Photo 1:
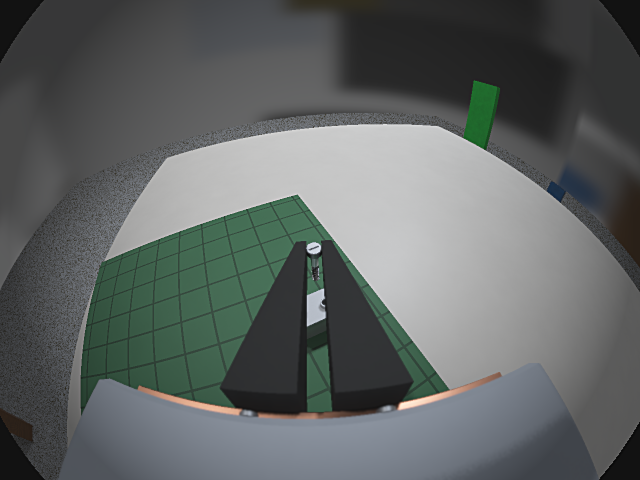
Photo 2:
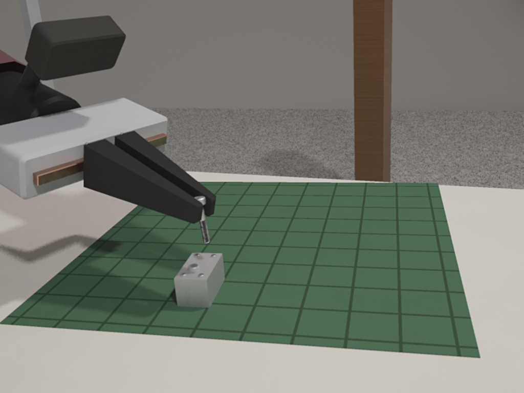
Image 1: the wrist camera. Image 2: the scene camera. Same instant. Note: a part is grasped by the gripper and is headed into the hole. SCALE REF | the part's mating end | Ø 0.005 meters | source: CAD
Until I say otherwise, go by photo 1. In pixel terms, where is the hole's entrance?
(325, 302)

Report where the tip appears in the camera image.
(315, 278)

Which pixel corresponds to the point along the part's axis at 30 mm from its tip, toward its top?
(314, 251)

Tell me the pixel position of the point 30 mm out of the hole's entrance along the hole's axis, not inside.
(325, 277)

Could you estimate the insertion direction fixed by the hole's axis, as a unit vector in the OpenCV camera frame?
[0.02, 0.74, 0.67]

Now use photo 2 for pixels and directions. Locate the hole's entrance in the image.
(193, 265)

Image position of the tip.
(206, 242)

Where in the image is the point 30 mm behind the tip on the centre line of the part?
(199, 202)

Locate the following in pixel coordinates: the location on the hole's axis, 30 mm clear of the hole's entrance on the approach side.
(189, 227)

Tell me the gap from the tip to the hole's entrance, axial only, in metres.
0.018 m

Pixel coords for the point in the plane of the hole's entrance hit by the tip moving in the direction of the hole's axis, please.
(208, 264)

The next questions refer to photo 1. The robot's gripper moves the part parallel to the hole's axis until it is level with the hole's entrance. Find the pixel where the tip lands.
(316, 292)

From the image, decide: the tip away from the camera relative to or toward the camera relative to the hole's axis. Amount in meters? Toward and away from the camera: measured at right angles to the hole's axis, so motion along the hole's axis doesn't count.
away, 0.009 m

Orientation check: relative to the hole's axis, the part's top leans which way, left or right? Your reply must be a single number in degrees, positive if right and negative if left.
0

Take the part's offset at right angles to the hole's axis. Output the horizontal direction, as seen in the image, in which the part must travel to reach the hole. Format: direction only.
right

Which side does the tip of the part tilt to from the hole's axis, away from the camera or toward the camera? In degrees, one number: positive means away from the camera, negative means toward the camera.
6

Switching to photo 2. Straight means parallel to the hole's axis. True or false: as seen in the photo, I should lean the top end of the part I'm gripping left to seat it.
False

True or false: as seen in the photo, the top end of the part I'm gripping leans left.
True
